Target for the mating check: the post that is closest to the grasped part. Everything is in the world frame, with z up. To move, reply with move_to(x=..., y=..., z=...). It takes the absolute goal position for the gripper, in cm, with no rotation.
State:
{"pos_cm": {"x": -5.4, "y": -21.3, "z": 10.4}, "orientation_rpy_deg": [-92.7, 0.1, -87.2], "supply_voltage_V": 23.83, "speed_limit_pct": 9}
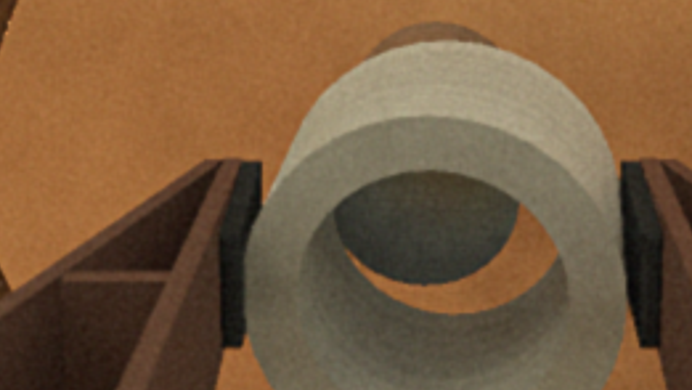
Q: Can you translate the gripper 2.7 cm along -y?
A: move_to(x=-5.4, y=-24.0, z=10.4)
